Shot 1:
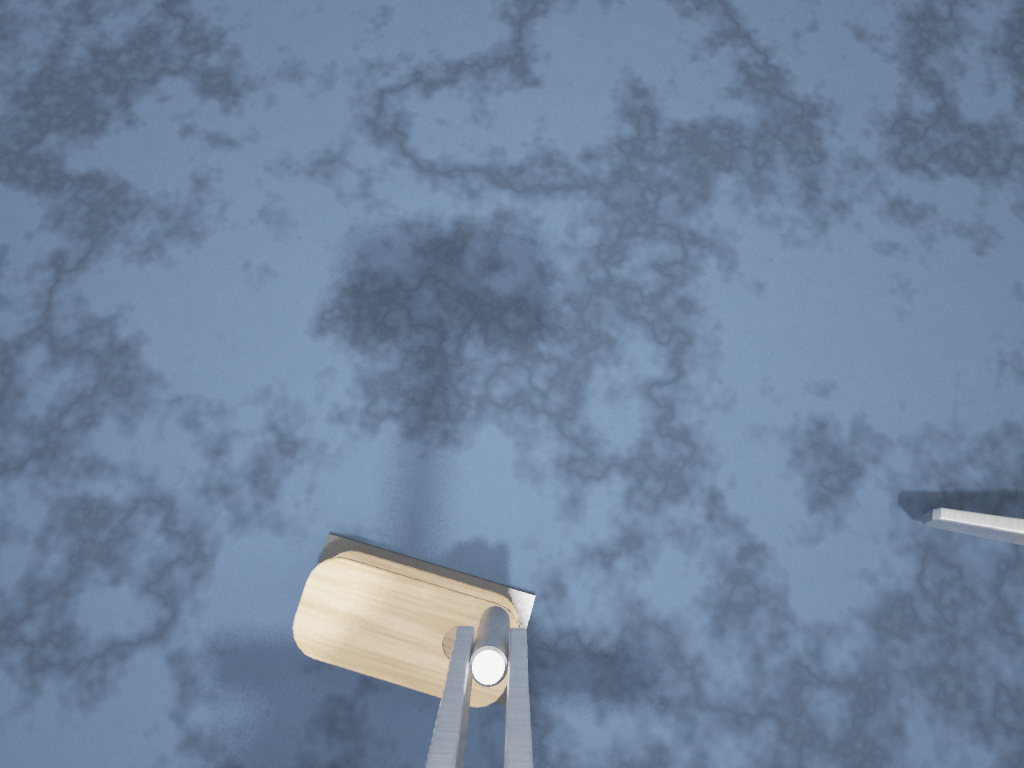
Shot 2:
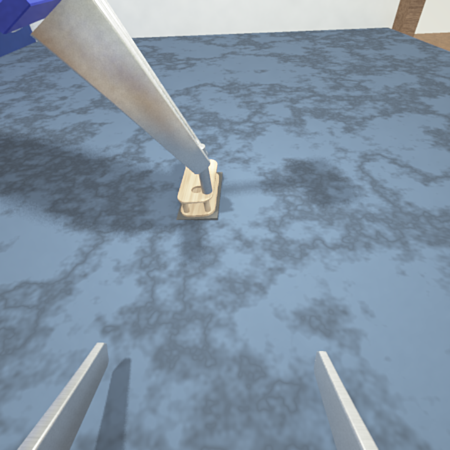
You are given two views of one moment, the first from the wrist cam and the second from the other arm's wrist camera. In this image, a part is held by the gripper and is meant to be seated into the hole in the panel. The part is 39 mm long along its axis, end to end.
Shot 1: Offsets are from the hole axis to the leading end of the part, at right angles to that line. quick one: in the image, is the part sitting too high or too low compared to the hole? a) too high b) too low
a
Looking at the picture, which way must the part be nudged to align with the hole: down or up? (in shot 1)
Down
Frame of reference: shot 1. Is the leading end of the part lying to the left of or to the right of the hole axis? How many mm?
10 mm right
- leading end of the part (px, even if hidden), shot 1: x=495, y=621
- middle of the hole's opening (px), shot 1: x=460, y=644
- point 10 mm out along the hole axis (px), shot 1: x=456, y=655
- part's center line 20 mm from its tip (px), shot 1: x=492, y=641
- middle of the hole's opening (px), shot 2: x=197, y=189
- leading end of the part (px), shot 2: x=207, y=191
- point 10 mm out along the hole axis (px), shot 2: x=195, y=178
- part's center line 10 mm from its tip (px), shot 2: x=205, y=181
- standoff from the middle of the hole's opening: 2 mm
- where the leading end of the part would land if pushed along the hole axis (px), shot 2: x=207, y=194
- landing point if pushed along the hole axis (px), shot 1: x=495, y=618
